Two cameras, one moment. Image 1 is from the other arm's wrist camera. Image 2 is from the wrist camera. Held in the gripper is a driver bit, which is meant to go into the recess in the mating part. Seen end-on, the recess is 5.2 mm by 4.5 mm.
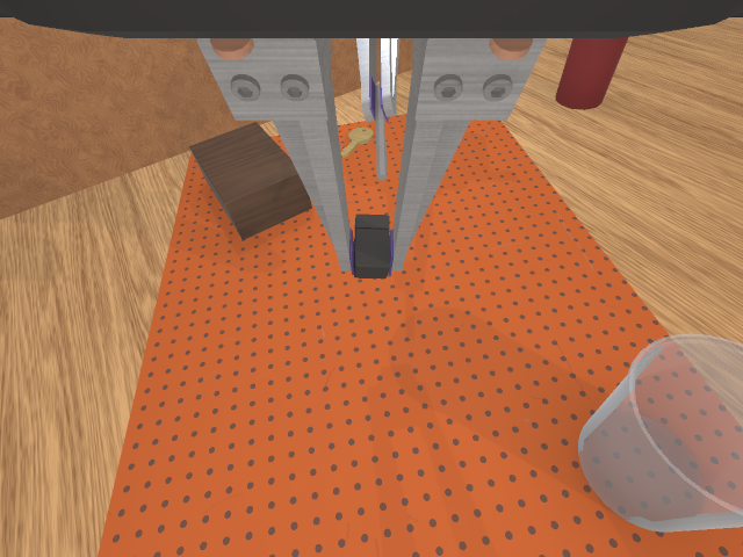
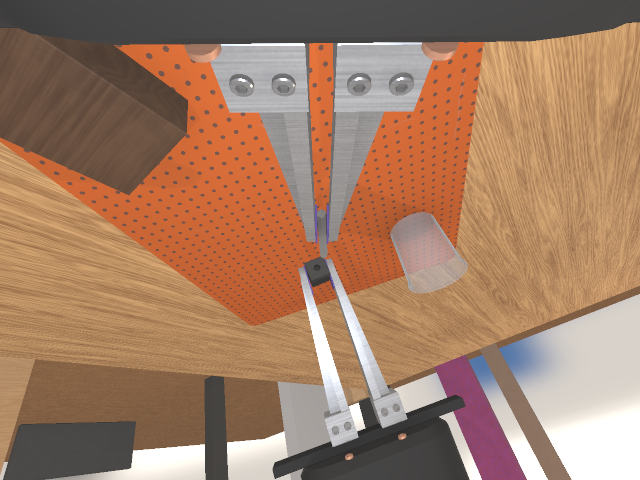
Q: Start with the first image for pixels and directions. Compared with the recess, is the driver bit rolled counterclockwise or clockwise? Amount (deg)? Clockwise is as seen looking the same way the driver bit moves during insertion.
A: Hard to tell from this view: somewhere between 10° clockwise and 26° counterclockwise. I'd look again from closer, or from another side.
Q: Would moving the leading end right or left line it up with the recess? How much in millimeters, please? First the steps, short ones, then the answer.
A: Leading end at [382, 177], recess at [371, 222]
Gap along the axis ≈ 23.8 mm
Pushed straight in, it lands at [383, 222]
Its miss has a component of 11.8 px right
Scale that way ≈ 2.29 px/mm
Offset = 11.8 / 2.29 = 5.2 mm
Final answer: Left, 5.2 mm
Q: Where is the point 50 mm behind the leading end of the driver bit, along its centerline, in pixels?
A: [379, 98]
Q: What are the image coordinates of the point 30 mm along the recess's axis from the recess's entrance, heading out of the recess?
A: [370, 166]
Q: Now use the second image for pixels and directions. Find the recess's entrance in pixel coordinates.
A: [317, 267]
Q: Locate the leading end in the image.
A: [323, 255]
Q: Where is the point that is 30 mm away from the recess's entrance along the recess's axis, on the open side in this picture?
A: [315, 254]
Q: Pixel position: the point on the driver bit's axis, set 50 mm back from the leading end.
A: [321, 221]
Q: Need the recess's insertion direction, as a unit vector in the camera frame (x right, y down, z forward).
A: [0.02, 0.34, 0.94]
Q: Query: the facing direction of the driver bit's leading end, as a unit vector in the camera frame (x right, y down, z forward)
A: [0.03, 0.37, 0.93]
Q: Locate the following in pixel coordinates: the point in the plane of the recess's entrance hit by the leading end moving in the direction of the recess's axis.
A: [324, 265]
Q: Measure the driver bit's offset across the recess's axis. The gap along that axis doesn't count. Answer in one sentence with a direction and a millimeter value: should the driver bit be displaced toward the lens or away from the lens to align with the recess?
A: It should be displaced 1.4 mm toward the lens.
